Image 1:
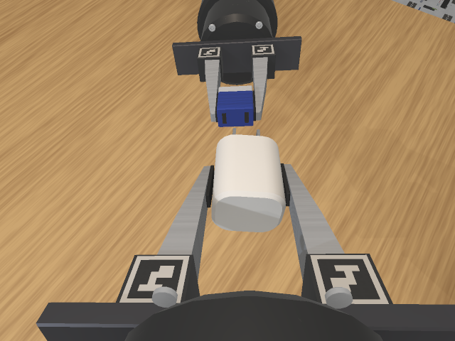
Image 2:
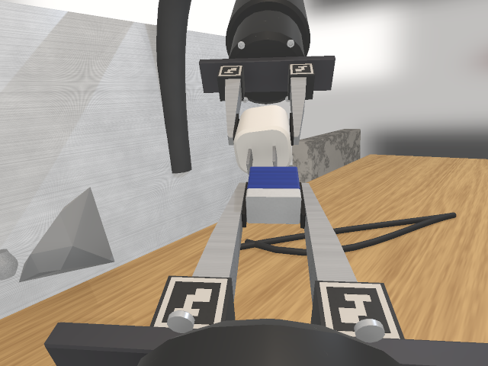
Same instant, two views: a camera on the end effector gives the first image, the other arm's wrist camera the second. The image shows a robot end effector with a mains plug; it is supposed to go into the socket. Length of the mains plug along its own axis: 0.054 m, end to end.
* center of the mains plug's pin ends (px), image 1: (245, 132)
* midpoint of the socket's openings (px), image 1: (235, 118)
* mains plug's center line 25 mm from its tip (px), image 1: (246, 165)
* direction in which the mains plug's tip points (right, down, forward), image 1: [0.03, -0.71, 0.70]
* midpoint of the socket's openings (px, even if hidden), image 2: (273, 178)
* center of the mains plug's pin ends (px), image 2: (261, 168)
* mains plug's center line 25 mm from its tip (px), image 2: (263, 146)
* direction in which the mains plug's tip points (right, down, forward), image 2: [-0.08, 0.51, -0.85]
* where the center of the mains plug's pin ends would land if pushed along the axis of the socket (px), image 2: (260, 181)
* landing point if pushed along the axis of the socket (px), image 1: (245, 119)
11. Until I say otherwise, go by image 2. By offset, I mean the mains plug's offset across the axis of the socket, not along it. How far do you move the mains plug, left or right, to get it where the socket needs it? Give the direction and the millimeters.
6 mm right
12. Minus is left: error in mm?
-6 mm
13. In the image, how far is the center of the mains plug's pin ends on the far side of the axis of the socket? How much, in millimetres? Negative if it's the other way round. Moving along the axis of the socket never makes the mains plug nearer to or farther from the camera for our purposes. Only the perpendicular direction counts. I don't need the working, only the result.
1
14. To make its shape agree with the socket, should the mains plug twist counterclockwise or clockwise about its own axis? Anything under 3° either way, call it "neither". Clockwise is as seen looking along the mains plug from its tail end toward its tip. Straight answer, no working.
counterclockwise
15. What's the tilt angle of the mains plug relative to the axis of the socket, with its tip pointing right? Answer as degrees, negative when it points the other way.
0.0
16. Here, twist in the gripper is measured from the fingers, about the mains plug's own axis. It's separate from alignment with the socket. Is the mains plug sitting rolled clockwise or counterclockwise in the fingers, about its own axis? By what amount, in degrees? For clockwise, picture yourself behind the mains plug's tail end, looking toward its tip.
7.0° clockwise
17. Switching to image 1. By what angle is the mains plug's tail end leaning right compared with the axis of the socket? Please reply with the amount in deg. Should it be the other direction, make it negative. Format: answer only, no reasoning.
0.0
